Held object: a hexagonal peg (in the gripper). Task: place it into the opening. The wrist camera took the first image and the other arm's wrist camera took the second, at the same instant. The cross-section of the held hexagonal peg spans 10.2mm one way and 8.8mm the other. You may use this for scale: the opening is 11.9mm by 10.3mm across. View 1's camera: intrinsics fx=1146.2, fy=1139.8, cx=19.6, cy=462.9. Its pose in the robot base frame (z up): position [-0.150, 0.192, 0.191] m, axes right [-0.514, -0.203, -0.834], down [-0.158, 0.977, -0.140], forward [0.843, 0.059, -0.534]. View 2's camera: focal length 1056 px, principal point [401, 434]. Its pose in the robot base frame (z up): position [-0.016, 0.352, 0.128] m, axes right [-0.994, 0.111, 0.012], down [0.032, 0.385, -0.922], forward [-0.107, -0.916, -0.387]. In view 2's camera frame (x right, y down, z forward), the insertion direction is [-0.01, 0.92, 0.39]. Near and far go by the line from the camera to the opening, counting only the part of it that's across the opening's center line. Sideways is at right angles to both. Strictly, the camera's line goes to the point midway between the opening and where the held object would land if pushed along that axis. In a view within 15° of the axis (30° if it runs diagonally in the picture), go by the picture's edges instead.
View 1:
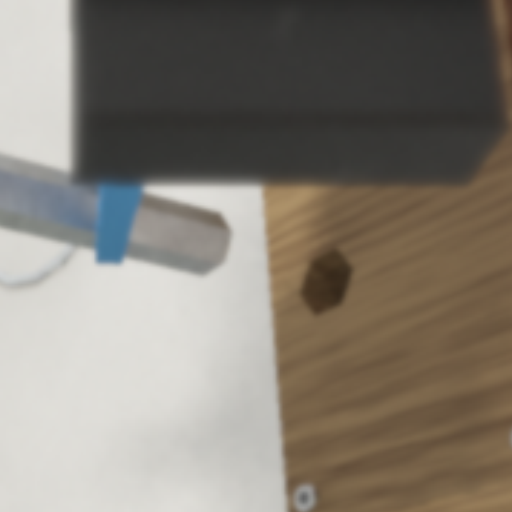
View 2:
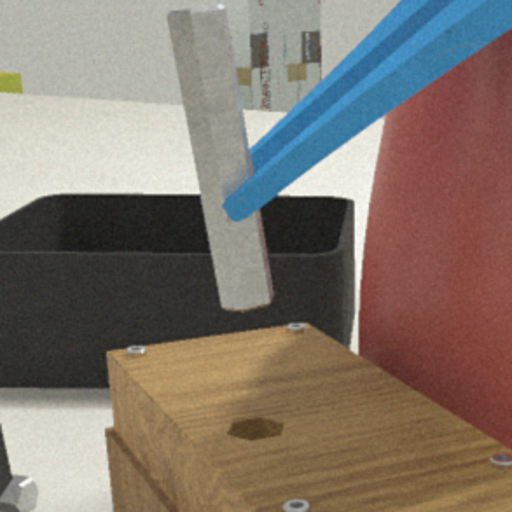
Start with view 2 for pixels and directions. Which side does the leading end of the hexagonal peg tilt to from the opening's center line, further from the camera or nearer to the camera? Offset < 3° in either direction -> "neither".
neither

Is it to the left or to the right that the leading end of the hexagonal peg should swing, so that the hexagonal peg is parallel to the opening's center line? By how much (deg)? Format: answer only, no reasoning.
Left, 7°

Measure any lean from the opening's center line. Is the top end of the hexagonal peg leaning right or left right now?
Left
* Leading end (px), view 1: [215, 245]
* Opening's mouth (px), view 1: [325, 282]
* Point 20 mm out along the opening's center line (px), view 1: [238, 253]
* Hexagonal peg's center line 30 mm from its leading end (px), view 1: [45, 202]
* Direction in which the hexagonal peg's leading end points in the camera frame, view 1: [0.90, 0.13, 0.42]
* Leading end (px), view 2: [248, 304]
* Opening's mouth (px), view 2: [255, 428]
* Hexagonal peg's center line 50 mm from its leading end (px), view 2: [196, 11]
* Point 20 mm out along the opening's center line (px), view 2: [251, 328]
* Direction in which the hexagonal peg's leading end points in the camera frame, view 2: [0.11, 0.90, 0.42]
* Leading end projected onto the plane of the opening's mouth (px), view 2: [254, 428]
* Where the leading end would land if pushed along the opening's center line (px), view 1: [324, 281]

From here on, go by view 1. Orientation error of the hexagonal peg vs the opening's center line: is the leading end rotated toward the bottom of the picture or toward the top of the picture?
Up

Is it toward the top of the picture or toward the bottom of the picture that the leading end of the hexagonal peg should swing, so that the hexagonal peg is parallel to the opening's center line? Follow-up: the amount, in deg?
Down, 3°
